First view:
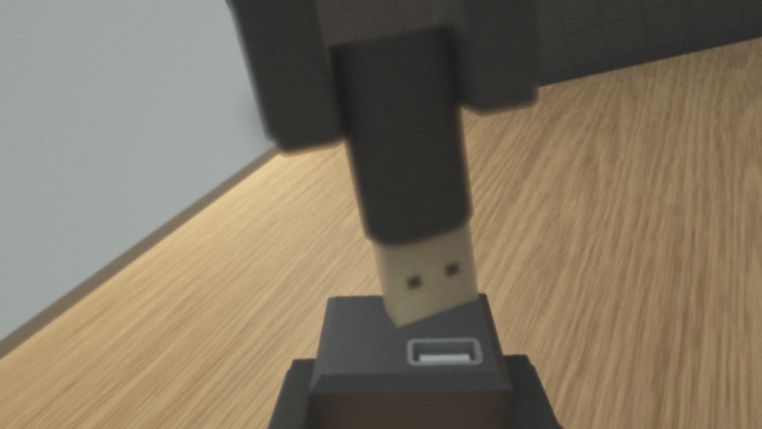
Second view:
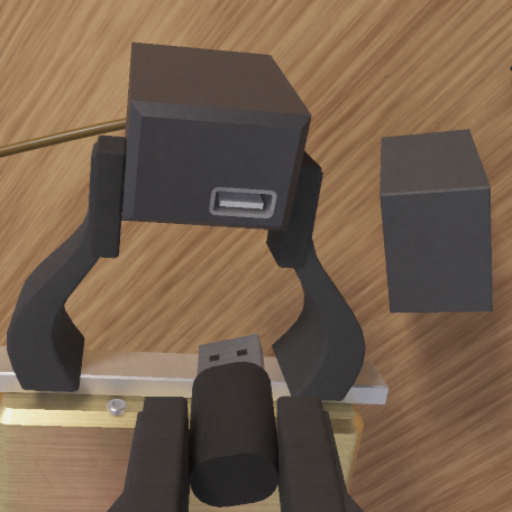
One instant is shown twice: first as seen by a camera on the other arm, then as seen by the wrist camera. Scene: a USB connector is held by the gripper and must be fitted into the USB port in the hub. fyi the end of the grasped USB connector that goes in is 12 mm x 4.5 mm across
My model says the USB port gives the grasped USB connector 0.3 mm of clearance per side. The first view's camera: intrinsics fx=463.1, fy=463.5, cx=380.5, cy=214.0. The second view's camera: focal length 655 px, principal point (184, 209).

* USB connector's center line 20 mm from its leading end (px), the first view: (408, 164)
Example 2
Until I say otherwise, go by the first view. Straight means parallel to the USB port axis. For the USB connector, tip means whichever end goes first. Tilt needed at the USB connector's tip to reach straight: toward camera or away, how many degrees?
Away, 6°
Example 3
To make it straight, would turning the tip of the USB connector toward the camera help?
No
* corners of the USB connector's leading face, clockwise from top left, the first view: (385, 311), (463, 284), (479, 298), (397, 328)
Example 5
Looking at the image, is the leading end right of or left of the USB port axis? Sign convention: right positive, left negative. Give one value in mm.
-2
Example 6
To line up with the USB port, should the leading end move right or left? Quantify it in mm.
2 mm right
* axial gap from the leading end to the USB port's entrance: 27 mm
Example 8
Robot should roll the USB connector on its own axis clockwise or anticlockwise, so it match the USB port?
clockwise
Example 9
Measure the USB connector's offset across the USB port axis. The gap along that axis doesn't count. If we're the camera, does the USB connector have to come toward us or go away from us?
away from us
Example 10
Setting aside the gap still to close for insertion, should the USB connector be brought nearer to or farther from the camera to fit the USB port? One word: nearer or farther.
farther
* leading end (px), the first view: (432, 305)
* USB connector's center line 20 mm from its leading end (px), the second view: (232, 414)
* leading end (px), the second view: (230, 348)
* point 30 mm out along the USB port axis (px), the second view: (267, 280)
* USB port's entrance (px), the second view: (242, 202)
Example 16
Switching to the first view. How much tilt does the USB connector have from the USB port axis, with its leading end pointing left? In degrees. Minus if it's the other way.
-8
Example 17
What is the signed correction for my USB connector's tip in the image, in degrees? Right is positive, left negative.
-8°
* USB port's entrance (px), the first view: (444, 351)
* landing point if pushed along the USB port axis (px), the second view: (215, 271)
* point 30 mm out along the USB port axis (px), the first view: (446, 219)
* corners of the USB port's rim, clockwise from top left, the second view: (216, 190), (272, 194), (268, 214), (213, 211)
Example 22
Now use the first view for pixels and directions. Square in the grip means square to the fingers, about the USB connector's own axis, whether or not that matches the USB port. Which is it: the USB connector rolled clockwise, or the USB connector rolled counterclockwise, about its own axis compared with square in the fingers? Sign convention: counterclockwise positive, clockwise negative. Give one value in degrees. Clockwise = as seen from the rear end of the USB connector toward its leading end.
12
